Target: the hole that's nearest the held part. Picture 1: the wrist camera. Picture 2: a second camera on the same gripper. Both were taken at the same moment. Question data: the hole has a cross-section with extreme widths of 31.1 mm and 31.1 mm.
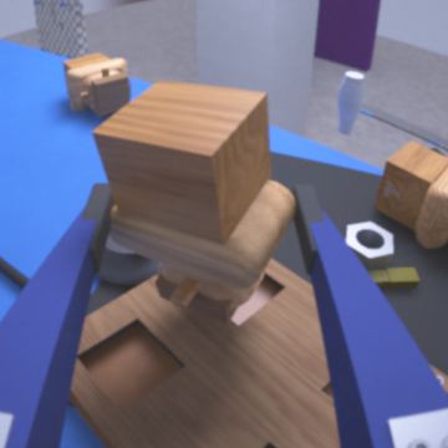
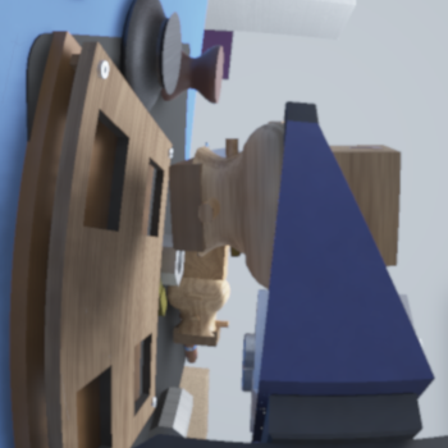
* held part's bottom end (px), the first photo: [212, 284]
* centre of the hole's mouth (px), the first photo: [237, 286]
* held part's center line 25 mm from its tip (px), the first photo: [204, 241]
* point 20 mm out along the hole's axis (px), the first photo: [241, 254]
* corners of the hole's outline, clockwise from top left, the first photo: [189, 284], [237, 252], [286, 287], [238, 325]
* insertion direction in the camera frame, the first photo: [0.01, 0.81, 0.59]
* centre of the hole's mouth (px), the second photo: [153, 199]
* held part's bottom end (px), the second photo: [182, 200]
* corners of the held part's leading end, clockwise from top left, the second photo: [168, 166], [191, 158], [194, 227], [172, 248]
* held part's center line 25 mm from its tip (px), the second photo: [247, 201]
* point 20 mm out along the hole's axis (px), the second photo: [200, 203]
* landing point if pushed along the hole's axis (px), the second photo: [143, 197]
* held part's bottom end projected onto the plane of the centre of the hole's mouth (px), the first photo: [211, 307]
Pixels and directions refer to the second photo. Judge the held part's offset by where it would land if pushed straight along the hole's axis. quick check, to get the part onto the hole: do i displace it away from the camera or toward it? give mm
away from the camera, 17 mm
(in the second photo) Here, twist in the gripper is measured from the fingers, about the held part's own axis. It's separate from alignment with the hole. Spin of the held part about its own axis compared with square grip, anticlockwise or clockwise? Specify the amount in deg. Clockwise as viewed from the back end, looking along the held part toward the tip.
29° clockwise
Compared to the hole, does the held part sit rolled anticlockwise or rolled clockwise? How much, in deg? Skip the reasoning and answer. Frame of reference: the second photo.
18° anticlockwise
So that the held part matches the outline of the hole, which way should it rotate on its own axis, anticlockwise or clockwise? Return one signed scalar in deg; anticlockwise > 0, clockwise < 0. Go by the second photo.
-18
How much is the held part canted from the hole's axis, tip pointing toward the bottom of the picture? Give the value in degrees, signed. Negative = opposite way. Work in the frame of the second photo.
4
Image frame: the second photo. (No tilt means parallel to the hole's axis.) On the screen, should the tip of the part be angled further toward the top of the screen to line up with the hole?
Yes
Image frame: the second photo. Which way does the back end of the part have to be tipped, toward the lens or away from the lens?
Away from the lens
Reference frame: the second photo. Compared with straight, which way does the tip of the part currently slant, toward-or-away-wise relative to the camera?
Away from the camera
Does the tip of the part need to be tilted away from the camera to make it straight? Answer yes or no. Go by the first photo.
no
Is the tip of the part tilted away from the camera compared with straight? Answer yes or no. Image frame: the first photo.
yes
